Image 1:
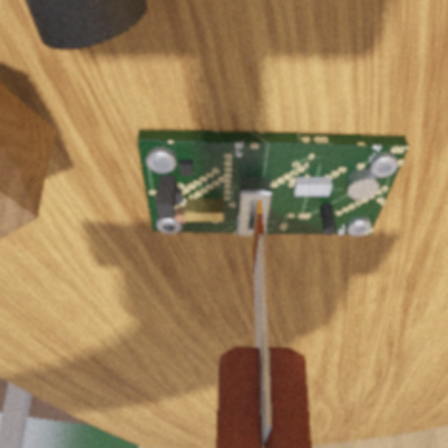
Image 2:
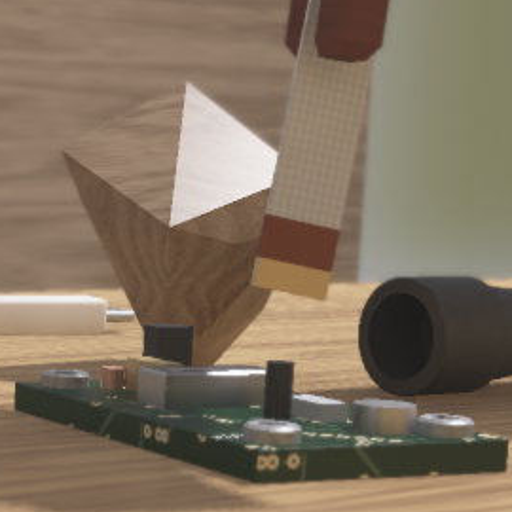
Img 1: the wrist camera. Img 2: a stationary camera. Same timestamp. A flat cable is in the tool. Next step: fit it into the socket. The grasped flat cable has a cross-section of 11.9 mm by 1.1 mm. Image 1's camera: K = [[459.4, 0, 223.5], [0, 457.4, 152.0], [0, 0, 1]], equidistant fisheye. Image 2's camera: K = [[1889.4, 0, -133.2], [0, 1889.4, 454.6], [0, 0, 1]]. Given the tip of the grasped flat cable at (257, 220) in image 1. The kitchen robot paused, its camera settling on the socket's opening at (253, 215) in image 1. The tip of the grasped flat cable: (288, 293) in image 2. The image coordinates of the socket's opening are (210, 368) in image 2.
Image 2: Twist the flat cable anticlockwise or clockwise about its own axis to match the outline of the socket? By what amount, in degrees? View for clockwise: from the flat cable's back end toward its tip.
anticlockwise, 1°

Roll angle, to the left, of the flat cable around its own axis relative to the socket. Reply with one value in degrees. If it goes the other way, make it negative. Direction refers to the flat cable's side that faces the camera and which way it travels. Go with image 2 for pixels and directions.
+1

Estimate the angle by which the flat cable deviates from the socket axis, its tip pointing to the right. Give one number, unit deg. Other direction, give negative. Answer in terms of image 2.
-8

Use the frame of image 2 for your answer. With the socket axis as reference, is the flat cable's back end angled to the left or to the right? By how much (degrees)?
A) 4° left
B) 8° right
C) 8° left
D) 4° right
B

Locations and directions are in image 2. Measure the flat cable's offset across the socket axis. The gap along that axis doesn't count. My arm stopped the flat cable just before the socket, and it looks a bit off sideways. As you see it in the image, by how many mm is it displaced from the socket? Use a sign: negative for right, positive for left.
-10 mm

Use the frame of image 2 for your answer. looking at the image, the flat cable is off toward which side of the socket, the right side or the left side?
the right side

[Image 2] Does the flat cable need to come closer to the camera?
Yes.

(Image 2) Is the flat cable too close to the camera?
No.

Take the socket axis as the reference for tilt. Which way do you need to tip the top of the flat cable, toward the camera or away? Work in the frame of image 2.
toward
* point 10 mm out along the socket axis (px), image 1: (254, 249)
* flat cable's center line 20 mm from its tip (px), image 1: (259, 294)
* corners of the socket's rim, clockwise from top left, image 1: (251, 200), (259, 200), (255, 230), (248, 229)
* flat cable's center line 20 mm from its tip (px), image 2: (317, 150)
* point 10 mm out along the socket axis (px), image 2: (214, 295)
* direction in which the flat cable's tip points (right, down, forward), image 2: [-0.18, 0.98, 0.08]
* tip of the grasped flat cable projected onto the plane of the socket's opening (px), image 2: (283, 366)
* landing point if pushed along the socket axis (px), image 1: (255, 184)
